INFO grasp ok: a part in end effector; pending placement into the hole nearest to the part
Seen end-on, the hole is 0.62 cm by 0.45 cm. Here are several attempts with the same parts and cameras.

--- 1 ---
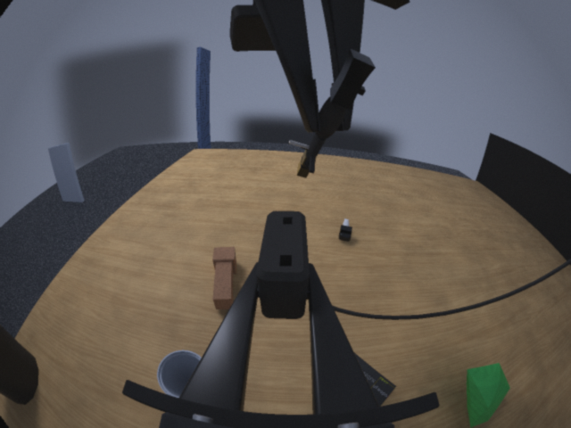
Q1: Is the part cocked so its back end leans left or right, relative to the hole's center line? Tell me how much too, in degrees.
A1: 16° right
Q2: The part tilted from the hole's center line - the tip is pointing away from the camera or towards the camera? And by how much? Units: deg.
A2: 29° away
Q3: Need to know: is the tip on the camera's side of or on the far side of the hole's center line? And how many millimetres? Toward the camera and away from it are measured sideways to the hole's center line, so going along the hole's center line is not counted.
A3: 0 mm
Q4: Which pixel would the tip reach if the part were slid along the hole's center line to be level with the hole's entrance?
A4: (299, 220)

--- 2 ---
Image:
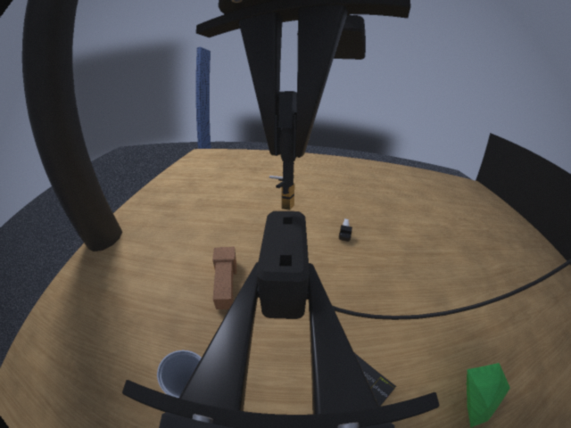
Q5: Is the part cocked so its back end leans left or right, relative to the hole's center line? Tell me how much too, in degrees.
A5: 0°
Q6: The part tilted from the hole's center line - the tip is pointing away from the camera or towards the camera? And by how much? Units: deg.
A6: 7° towards
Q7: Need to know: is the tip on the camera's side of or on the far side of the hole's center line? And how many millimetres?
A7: 4 mm to the far side
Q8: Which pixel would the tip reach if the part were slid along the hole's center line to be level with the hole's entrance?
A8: (287, 215)

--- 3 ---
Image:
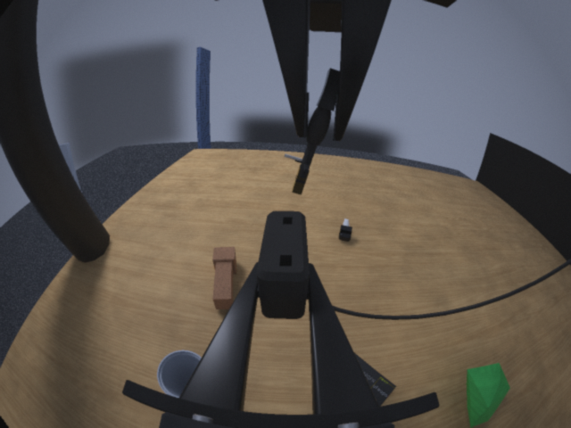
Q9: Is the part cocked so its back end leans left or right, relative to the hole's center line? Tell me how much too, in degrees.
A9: 15° right
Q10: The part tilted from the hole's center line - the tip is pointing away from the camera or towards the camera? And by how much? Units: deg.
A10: 1° towards
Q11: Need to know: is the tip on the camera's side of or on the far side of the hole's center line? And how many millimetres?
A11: 0 mm
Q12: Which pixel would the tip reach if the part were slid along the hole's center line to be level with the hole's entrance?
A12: (295, 220)

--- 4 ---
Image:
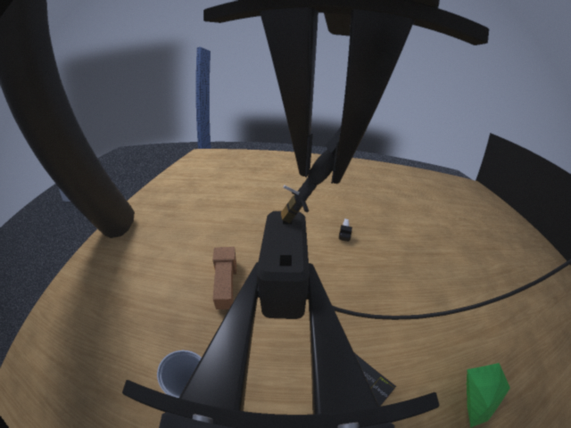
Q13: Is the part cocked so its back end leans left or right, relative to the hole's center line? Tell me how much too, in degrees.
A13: 32° right
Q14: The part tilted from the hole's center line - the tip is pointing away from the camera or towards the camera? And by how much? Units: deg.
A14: 0°
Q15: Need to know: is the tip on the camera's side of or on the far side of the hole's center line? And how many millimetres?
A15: 0 mm
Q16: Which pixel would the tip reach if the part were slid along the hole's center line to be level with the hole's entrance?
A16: (285, 220)

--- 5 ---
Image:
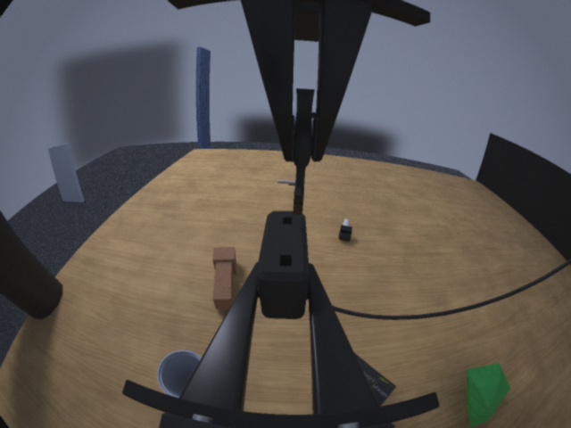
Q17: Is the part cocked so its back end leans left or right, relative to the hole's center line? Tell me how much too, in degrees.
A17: 1° right
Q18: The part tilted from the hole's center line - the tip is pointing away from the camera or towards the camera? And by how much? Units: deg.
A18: 2° away
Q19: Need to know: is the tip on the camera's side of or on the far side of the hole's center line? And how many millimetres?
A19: 1 mm to the camera's side
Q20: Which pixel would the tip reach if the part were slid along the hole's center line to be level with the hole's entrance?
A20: (297, 222)

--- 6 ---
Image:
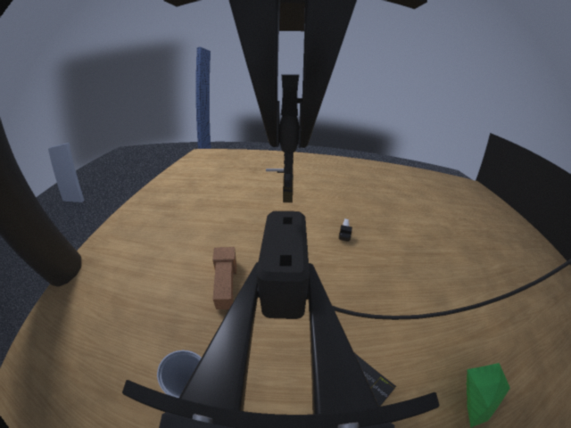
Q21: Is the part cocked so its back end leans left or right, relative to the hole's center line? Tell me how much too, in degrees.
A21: 0°
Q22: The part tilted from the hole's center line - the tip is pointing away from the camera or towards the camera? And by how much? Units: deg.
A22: 0°
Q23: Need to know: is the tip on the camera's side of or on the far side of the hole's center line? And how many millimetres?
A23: 0 mm
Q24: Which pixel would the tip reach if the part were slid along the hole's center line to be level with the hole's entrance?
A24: (287, 220)
